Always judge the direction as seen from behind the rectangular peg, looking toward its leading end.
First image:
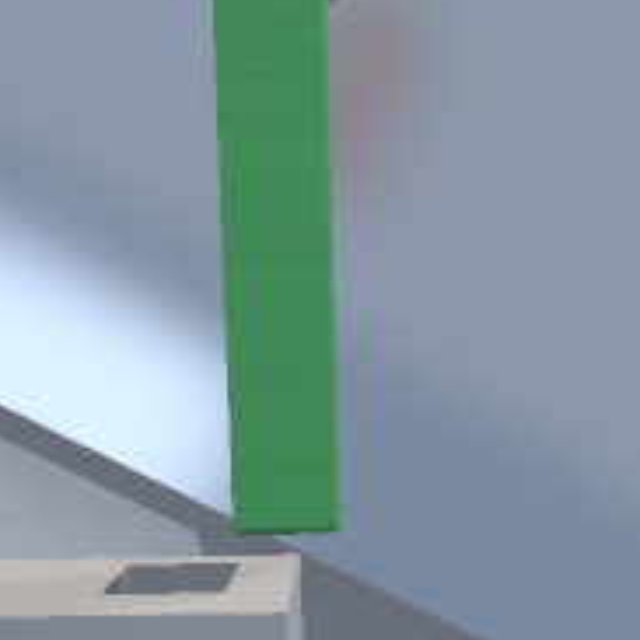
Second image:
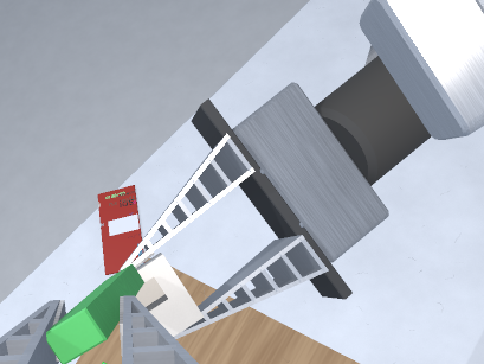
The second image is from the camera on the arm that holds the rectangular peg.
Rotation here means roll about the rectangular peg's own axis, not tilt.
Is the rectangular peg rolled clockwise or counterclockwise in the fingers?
Counterclockwise
